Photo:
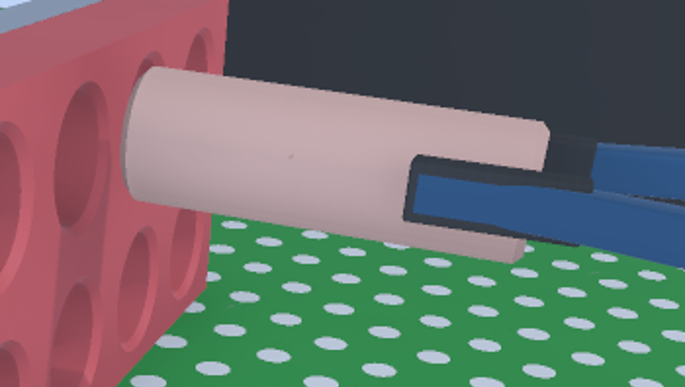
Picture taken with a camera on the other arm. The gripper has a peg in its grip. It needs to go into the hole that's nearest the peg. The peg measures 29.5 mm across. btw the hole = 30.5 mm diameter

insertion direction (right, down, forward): [-0.95, -0.20, 0.24]
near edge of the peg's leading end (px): (122, 129)
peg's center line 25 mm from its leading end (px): (247, 150)
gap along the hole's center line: 10.9 mm
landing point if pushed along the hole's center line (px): (94, 126)
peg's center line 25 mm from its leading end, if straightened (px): (247, 148)
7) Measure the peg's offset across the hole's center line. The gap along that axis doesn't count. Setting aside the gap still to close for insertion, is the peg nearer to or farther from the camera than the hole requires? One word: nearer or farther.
farther
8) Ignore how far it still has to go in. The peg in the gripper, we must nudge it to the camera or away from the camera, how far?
To the camera, 4.6 mm.
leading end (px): (139, 133)
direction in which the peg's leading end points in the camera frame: [-0.95, -0.21, 0.22]
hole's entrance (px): (83, 160)
